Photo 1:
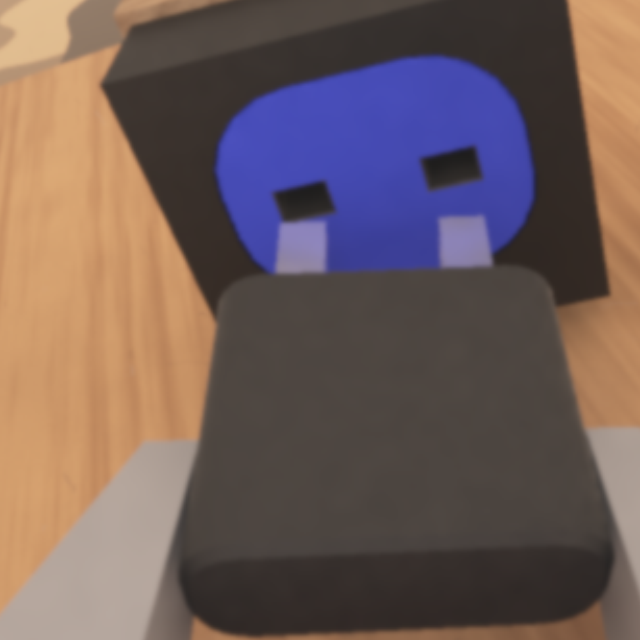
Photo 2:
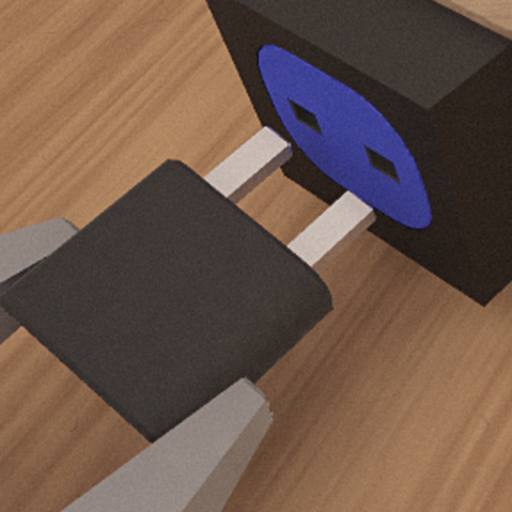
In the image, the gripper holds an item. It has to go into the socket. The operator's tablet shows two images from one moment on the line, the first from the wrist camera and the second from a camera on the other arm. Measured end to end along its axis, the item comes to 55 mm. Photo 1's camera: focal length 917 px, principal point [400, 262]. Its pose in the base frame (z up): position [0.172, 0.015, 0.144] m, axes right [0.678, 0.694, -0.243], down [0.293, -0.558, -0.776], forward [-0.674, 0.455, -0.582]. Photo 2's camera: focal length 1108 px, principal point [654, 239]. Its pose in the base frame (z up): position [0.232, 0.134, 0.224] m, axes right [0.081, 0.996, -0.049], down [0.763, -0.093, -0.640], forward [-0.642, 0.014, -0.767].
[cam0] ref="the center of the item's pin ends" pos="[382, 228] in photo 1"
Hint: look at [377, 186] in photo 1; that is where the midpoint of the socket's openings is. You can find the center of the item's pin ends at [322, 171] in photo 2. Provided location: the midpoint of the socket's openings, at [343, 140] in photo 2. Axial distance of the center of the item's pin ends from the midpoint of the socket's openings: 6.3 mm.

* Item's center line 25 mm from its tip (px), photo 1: [388, 359]
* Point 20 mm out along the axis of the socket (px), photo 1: [378, 269]
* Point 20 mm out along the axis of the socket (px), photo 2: [260, 203]
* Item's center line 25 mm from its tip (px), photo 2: [220, 260]
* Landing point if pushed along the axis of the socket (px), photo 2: [346, 151]
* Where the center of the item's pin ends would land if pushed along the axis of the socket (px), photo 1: [382, 204]

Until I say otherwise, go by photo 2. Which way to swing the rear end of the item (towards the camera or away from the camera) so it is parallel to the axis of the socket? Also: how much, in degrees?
3.8° towards

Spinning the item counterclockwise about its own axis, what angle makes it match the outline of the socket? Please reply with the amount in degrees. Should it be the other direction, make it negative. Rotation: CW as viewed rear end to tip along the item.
13.3

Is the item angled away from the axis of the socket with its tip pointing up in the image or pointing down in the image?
Up

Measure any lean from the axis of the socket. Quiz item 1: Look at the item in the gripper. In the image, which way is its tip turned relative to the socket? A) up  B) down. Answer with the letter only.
A

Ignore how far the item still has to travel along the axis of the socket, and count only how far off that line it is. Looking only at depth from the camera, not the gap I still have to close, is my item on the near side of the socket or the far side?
It's on the far side.

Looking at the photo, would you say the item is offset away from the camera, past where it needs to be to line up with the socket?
Yes

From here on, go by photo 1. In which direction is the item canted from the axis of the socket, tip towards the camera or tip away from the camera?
Towards
